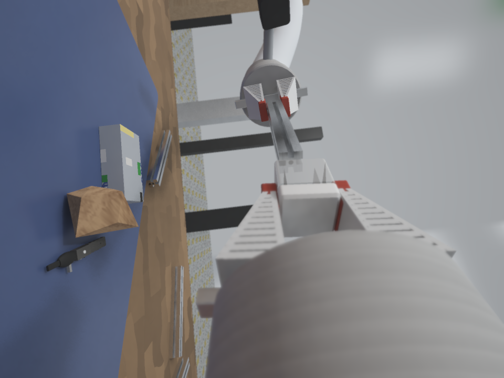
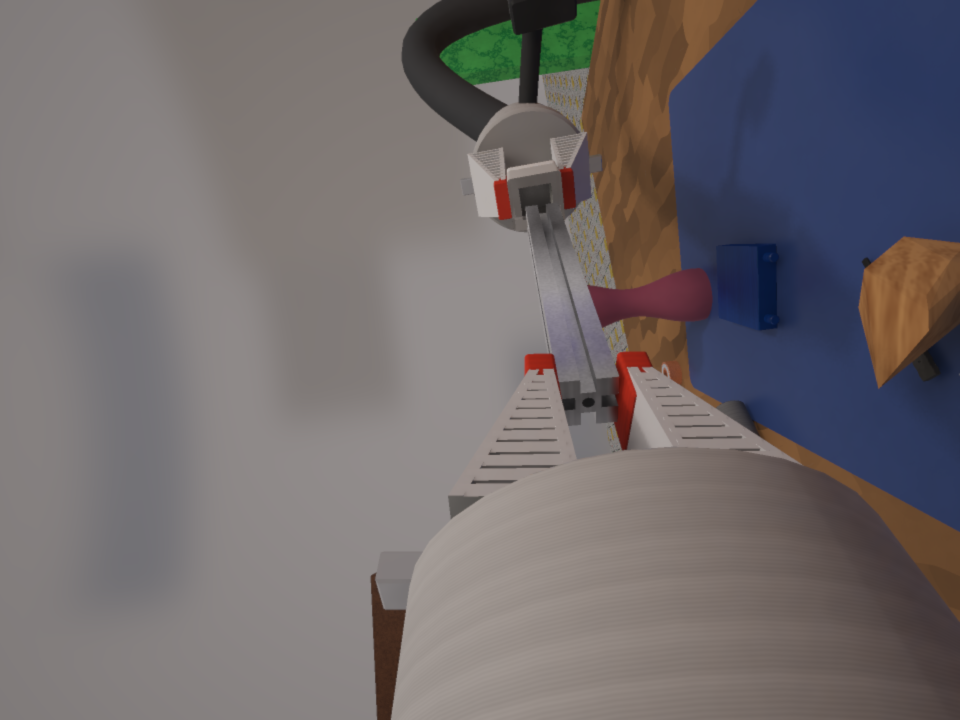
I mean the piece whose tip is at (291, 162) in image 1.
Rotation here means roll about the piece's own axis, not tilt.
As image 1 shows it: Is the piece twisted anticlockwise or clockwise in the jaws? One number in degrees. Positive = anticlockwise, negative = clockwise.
-5
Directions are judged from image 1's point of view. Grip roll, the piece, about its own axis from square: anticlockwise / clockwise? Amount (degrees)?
5° clockwise
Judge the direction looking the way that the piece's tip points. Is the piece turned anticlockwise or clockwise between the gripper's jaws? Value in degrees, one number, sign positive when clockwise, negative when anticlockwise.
-5
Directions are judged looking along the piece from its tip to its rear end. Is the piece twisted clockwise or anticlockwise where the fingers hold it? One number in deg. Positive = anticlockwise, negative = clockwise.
-5
